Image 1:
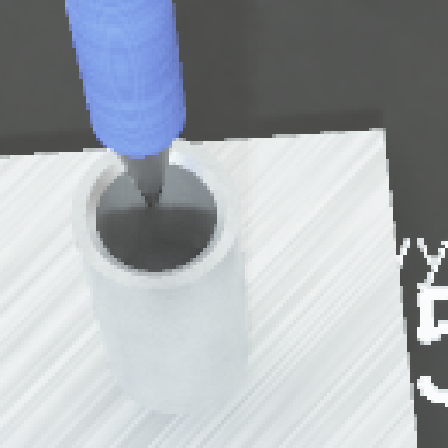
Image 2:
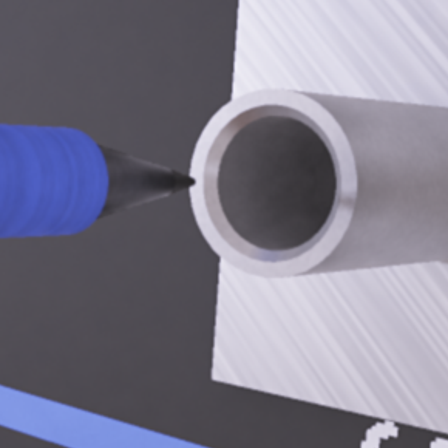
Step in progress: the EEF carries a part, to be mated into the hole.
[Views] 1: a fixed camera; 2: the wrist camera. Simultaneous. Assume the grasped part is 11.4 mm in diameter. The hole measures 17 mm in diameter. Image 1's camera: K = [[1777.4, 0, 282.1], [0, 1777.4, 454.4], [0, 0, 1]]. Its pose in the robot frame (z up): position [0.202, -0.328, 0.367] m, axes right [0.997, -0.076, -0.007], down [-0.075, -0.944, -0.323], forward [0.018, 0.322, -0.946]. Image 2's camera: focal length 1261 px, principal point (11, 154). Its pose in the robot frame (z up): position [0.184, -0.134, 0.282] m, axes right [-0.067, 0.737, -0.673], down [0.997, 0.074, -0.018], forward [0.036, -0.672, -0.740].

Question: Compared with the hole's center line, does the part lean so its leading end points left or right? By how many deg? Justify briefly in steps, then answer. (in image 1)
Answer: Leading end at (153, 204)
30 mm back along its center line: (133, 87)
If it were straight, that would be at (133, 87)
The difference has a component of 0.0 px left
At about 8.58 px/mm, that's 0.0 / 8.58 = 0.0 mm
Its rear end leans asin(0.0 / 30) = 0° that way
Answer: 0°
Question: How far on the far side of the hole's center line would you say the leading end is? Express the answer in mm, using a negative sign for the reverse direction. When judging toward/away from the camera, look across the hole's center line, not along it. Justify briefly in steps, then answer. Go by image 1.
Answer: Image 1: leading end at (153, 204), hole at (155, 212)
Image 2: leading end at (192, 181), hole at (269, 183)
Let g be the gap along the axis, d the offset away from image 1's camera, and s the offset to the right in image 1
s ≈ -0.2 mm
In image 1 it looks 1.0 mm out along the axis: 0.45 g + 0.89 d = 1.0
In image 2 it looks 9.1 mm out along the axis: 0.51 g - 0.86 d - 0.01 s = 9.1
Solving: g = 10.7 mm, d = -4.3 mm
Answer: -4.3
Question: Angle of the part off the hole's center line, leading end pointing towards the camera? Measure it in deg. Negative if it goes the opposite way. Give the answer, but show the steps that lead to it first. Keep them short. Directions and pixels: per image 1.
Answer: If it were straight, the part would be seen about 27° from end-on
It's seen about 27° from end-on
Its rear end leans 27 - 27 = 0°
Answer: 0
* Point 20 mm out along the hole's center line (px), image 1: (144, 141)
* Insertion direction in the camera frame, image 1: [0.01, 0.32, 0.95]
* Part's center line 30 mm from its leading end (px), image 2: (27, 181)
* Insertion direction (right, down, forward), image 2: [0.67, 0.02, 0.74]
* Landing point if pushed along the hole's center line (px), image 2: (239, 181)
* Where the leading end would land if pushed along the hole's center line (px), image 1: (159, 239)
